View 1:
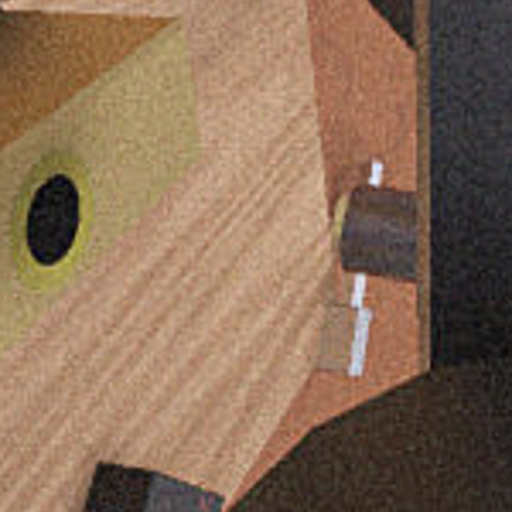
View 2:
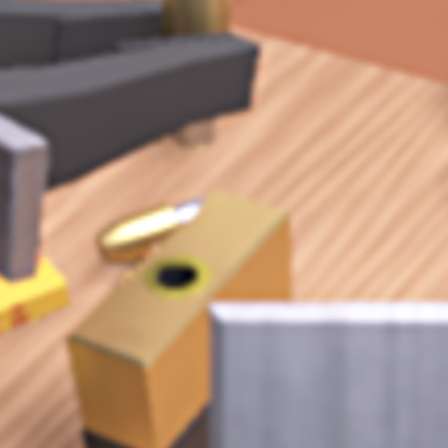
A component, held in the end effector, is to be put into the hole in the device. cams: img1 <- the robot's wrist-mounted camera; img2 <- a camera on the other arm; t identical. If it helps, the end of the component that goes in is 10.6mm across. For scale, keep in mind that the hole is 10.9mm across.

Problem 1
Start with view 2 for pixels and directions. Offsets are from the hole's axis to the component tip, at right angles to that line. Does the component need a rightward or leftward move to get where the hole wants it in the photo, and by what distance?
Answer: Leftward, 6.6 mm
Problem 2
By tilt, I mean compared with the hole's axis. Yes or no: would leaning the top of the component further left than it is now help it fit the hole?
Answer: yes
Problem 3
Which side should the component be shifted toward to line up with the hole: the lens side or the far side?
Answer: the lens side
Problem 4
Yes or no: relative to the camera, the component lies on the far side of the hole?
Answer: Yes
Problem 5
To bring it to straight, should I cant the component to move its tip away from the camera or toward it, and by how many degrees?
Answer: Tip toward the camera, 2°
